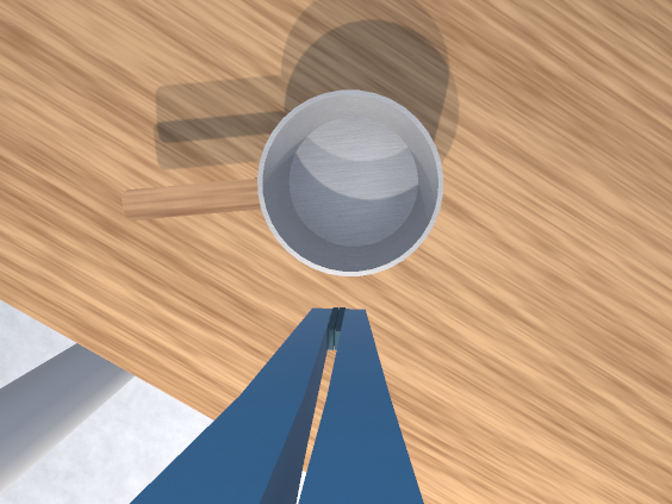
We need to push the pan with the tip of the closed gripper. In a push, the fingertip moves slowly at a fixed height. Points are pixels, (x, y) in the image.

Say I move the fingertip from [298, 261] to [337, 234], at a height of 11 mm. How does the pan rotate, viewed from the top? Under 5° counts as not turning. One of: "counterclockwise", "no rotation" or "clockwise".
counterclockwise
